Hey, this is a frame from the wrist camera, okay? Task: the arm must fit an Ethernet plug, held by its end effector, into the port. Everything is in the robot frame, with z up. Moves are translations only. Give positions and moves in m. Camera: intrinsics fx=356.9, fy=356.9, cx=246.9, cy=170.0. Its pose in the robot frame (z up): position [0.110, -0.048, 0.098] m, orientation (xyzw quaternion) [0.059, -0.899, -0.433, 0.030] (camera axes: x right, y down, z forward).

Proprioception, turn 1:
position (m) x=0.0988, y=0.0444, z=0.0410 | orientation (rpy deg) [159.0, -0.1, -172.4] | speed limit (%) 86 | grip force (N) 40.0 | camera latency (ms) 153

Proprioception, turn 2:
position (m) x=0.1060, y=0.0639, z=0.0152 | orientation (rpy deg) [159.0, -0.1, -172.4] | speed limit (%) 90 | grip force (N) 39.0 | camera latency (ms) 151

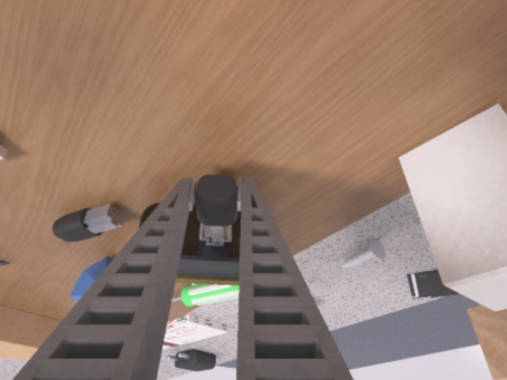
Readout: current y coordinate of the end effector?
0.0639 m
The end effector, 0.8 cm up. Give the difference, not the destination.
x=0.0000, y=0.0000, z=0.0080
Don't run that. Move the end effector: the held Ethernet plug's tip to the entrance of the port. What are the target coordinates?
x=0.1070, y=0.0674, z=0.0137
